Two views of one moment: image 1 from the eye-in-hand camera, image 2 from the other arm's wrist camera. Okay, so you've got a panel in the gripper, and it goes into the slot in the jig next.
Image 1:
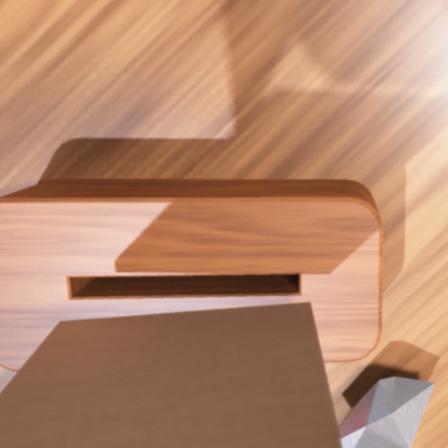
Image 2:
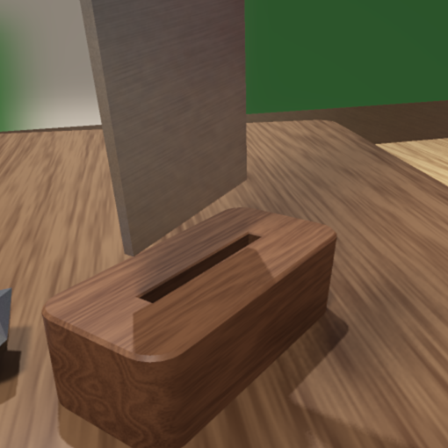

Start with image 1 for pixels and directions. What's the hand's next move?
Tilt the panel's tail end 6° left, pivoting on its leading end. Shift the panel 5.1 mm left and 2.2 mm toward the top of the picture. Then slide it straight in.
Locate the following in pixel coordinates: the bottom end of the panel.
(191, 317)
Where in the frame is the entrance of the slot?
(186, 286)
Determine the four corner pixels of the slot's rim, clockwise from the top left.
(68, 277), (299, 274), (299, 293), (70, 298)
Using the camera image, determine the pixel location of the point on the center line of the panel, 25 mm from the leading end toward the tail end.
(178, 359)
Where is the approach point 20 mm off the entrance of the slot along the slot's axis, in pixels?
(168, 311)
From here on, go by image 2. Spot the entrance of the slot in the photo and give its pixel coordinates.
(206, 262)
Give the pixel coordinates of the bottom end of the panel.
(192, 213)
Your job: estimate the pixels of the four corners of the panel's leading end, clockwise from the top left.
(124, 254), (238, 178), (247, 179), (133, 257)
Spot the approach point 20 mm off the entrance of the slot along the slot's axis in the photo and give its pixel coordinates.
(207, 205)
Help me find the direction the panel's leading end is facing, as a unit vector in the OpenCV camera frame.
[0.09, 0.79, 0.60]
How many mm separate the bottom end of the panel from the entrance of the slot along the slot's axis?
18.6 mm
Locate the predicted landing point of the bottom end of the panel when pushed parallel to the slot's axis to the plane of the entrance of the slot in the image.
(192, 266)
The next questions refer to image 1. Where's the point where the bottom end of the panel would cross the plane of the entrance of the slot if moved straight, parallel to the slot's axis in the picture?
(205, 292)
